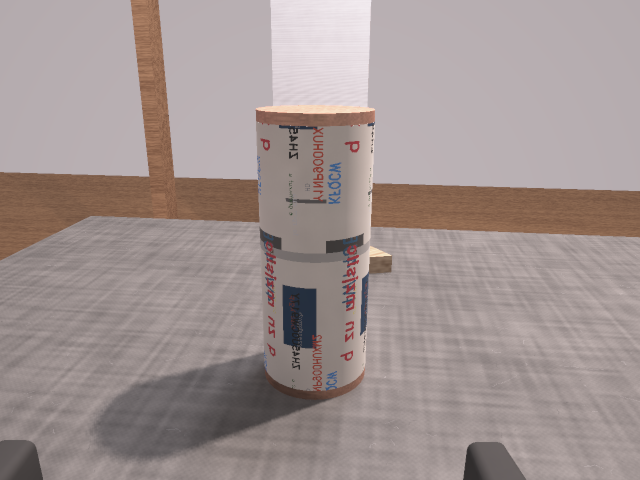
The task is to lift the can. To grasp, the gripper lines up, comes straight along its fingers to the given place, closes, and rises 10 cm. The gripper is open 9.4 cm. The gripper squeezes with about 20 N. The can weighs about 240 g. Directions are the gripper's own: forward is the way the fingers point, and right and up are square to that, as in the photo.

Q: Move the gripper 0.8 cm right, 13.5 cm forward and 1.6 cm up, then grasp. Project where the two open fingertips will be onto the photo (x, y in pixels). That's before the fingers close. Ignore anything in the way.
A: (204, 220) and (404, 221)

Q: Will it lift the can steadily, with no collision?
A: Yes.

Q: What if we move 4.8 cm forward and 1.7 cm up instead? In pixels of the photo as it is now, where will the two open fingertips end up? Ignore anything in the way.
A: (115, 297) and (426, 299)
